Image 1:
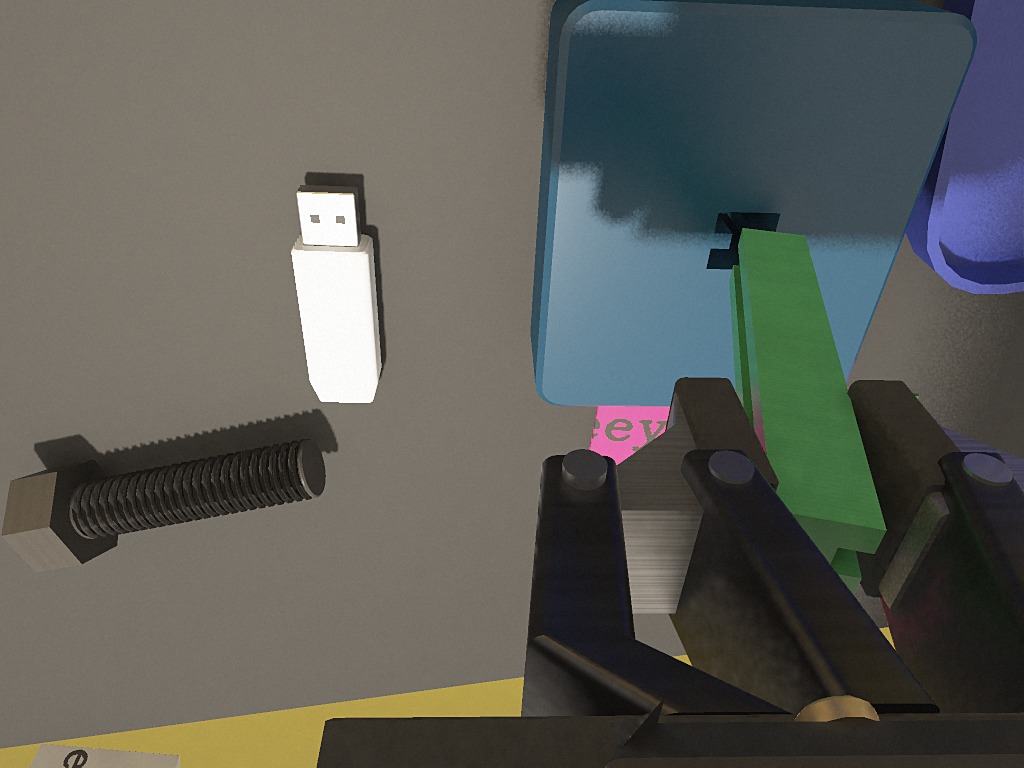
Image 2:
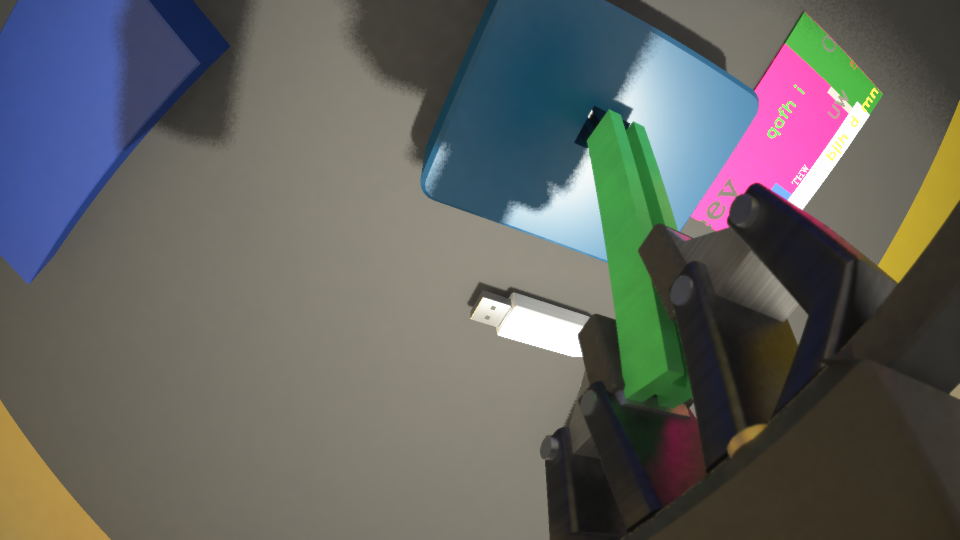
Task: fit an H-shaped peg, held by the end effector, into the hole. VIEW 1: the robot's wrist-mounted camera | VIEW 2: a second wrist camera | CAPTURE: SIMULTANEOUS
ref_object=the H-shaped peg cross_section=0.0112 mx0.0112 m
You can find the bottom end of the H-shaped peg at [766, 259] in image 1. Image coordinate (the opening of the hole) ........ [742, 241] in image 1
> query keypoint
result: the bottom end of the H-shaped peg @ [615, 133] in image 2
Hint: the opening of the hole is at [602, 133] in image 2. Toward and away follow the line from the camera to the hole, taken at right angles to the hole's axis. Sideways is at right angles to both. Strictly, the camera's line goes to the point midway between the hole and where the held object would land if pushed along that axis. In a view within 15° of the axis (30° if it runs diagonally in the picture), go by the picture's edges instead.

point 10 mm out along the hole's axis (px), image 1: [758, 264]
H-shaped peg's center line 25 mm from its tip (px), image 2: [631, 196]
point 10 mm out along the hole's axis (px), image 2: [611, 147]
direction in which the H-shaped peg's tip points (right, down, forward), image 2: [0.06, -0.75, 0.66]
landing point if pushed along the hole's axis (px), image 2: [609, 125]
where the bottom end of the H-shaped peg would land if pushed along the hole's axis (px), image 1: [756, 245]

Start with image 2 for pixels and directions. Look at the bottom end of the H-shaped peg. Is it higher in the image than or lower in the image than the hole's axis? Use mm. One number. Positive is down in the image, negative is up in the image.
-2.3

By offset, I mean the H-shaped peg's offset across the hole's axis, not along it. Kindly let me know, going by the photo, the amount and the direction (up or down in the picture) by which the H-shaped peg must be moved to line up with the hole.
Down, 2.3 mm

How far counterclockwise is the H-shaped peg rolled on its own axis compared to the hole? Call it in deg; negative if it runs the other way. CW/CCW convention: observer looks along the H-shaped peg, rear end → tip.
0

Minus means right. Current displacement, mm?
-1.8 mm

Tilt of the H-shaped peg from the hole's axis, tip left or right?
right

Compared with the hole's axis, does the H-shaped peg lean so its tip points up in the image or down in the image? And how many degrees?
13° up

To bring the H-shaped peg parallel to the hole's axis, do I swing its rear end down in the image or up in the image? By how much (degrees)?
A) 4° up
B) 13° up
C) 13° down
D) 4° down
B

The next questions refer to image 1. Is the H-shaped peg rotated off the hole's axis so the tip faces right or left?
right

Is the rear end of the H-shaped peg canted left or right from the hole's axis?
left
